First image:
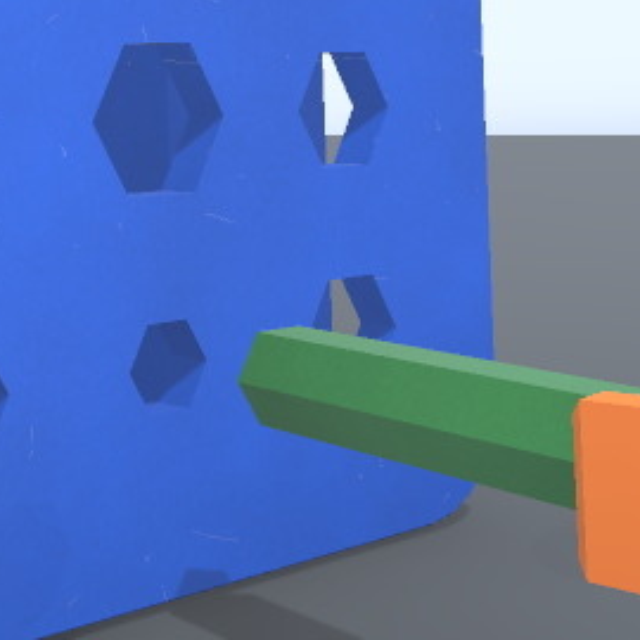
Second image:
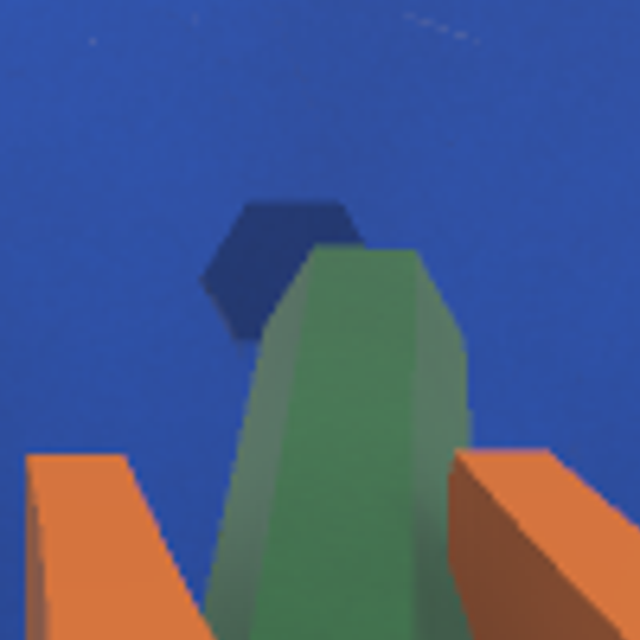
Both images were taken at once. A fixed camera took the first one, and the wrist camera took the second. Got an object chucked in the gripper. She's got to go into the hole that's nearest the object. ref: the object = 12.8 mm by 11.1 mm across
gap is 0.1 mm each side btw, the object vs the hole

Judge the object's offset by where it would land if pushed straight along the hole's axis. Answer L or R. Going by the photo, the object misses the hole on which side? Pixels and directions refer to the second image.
R

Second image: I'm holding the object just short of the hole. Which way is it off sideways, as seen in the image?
Right.

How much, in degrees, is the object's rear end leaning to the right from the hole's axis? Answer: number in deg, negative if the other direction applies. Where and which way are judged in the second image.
-7
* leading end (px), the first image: [279, 375]
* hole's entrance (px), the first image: [168, 366]
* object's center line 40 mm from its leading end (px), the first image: [537, 432]
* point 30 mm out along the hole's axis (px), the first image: [349, 398]
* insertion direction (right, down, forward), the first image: [-0.60, 0.03, 0.80]
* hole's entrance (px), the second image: [293, 282]
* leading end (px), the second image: [363, 333]
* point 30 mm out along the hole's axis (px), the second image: [335, 396]
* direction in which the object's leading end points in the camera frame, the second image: [0.16, -0.03, 0.99]
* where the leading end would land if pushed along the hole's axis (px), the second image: [338, 276]
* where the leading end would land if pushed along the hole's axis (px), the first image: [186, 359]

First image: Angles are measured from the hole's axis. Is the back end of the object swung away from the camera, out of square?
No

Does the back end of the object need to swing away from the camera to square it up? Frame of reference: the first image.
Yes
